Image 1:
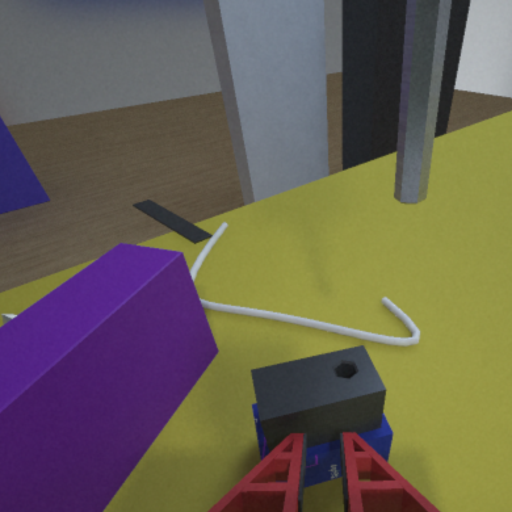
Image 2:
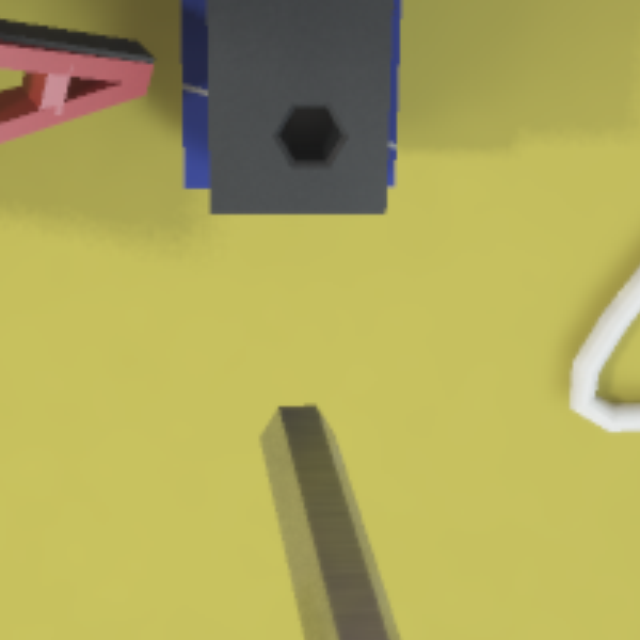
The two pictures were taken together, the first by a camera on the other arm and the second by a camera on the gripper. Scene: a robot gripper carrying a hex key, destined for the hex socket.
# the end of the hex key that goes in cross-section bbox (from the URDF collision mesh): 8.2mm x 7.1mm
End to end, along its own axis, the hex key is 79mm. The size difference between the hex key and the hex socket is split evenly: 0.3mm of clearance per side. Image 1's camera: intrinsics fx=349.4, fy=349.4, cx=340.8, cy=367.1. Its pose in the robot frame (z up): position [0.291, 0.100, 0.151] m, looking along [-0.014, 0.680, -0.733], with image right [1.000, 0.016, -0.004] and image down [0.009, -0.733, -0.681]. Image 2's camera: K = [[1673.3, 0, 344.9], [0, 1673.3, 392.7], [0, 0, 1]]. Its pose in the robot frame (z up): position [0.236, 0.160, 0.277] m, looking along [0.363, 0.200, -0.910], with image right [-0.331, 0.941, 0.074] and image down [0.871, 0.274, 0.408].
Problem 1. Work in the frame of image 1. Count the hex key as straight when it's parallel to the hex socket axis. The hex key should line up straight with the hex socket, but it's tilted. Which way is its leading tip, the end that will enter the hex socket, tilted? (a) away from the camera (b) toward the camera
b

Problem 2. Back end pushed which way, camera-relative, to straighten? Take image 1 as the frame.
Toward the camera.

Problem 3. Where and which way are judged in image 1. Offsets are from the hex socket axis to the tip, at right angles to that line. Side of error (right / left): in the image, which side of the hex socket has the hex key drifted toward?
Right

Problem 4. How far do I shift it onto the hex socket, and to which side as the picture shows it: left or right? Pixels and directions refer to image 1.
16 mm to the left

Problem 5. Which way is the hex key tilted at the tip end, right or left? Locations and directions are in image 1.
Right

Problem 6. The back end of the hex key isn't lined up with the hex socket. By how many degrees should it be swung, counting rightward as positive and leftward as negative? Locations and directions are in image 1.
+2.0°
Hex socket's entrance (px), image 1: (345, 369)
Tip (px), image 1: (409, 199)
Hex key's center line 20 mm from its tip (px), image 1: (419, 101)
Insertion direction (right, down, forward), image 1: [0.00, 0.68, 0.73]
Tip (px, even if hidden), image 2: (296, 434)
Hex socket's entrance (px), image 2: (311, 136)
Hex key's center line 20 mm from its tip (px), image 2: (320, 521)
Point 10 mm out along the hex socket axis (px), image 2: (315, 156)
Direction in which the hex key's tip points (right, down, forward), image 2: [-0.14, -0.40, 0.91]
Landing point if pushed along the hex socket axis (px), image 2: (275, 241)
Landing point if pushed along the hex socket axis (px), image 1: (386, 369)

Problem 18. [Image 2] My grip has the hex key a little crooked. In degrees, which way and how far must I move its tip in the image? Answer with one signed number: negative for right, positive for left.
-3.8°

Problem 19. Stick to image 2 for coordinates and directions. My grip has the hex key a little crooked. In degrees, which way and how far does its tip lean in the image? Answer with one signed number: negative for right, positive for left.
3.8°
